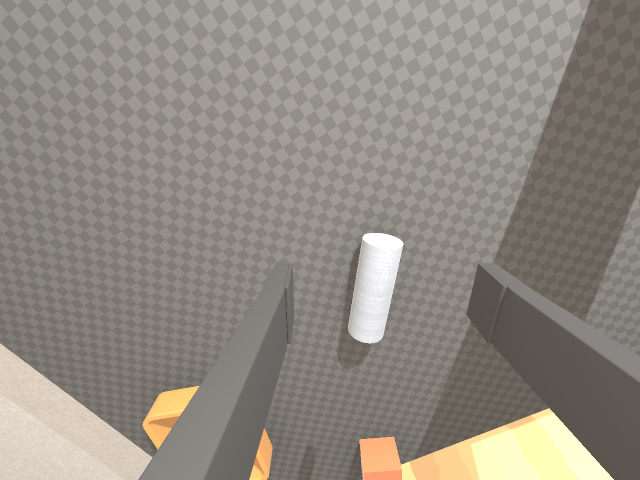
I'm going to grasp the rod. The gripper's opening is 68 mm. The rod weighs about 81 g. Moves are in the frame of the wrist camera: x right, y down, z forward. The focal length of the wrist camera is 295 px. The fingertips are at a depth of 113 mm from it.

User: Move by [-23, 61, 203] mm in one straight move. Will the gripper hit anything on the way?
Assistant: Yes.

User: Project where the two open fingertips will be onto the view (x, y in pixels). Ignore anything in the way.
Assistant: [289, 315] and [352, 315]
